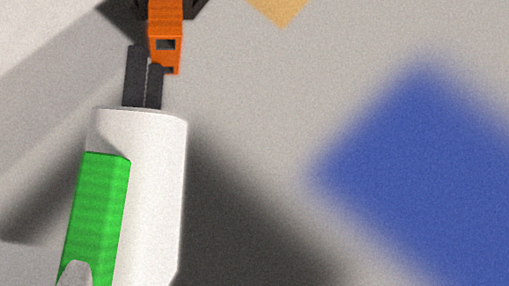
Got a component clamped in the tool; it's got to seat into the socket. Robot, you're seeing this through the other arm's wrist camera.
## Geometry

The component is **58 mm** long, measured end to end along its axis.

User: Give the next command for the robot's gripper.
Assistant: Swing the component's tail end 5° right and 8° to the near side, pivoting on its leading end. Roll it 11° clockwise, as seen from its tail end. Move the component 5.0 mm right and 6.9 mm to the far side. Then guide it straight in.
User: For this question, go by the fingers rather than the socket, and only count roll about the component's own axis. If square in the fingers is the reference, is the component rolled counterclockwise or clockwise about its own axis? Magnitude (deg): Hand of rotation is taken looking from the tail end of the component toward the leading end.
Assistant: 0°
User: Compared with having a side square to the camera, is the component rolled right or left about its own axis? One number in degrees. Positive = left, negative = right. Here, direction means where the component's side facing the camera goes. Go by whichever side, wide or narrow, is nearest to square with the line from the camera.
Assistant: 15
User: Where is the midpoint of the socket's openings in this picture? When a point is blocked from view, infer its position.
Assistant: (165,58)
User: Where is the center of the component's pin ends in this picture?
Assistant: (148,56)
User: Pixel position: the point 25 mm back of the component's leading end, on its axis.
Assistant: (139,146)
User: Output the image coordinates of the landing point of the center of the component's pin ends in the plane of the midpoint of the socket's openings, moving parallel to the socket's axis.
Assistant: (148,50)
